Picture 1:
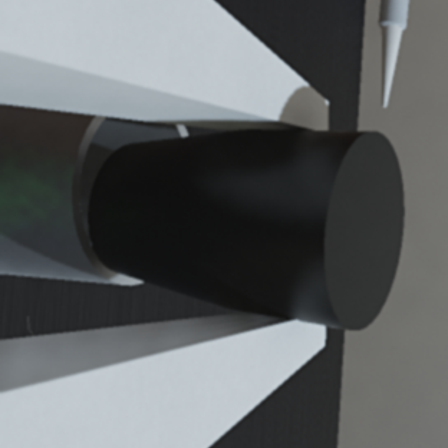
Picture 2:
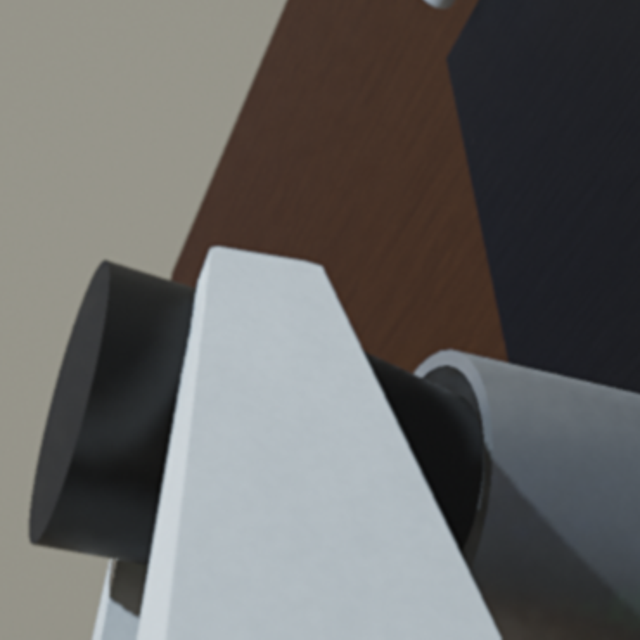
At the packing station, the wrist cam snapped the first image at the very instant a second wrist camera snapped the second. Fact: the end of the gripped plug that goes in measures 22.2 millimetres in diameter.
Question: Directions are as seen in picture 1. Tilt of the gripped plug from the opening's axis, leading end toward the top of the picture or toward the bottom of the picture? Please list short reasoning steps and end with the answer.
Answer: Leading end at (131, 208)
30 mm back along its center line: (344, 228)
If it were straight, that would be at (343, 220)
The difference has a component of 7.6 px toward the bottom of the picture
At about 8.45 px/mm, that's 7.6 / 8.45 = 0.9 mm
Its back end leans asin(0.9 / 30) = 2° that way, so its leading end points toward the top of the picture
Final answer: up
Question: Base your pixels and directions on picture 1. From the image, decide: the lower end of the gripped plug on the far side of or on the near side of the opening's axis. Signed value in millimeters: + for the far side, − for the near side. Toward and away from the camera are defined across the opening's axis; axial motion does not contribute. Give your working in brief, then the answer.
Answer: Picture 1: leading end at (131, 208), opening at (139, 187)
Picture 2: leading end at (434, 489), opening at (424, 489)
Let g be the gap along the axis, d the offset away from picture 1's camera, and s the offset downward in picture 1
s ≈ 2.7 mm
In picture 1 it looks -0.8 mm out along the axis: 0.8 g + 0.6 d - 0.01 s = -0.8
In picture 2 it looks -0.2 mm across the axis (down is positive): -0.8 d - 0.61 s = -0.2
Solving: g = 0.4 mm, d = -1.8 mm
Final answer: -1.8
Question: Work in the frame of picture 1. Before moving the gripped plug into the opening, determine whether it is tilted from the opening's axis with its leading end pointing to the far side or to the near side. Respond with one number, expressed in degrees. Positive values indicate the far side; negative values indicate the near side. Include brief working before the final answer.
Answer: If it were straight, the gripped plug would be seen about 53° from end-on
It's seen about 54° from end-on
Its back end leans 54 - 53 = 1° to the far side, so its leading end points to the near side
Final answer: -1
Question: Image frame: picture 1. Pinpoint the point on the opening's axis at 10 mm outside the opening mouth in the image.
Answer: (205, 190)
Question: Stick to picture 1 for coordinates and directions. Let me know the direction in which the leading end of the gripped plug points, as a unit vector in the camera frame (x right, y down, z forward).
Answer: [-0.95, -0.06, 0.32]
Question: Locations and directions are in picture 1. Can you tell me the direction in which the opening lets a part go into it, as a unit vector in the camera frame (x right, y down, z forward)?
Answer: [-0.94, -0.02, 0.33]
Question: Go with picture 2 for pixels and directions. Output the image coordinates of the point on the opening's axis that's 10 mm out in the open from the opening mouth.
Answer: (319, 467)
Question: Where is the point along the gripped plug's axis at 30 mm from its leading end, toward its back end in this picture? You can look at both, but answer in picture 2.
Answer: (103, 407)
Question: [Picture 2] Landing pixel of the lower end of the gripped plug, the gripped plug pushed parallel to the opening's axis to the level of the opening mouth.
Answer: (439, 490)
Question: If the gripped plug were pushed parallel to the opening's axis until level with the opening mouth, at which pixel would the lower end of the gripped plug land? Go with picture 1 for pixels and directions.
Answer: (128, 207)
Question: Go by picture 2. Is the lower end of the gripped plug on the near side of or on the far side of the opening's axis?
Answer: near side
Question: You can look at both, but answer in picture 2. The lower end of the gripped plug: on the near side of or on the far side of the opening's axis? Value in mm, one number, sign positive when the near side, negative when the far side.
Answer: 3.3
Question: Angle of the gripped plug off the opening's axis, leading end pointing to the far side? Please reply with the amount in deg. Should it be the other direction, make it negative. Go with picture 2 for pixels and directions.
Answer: 1
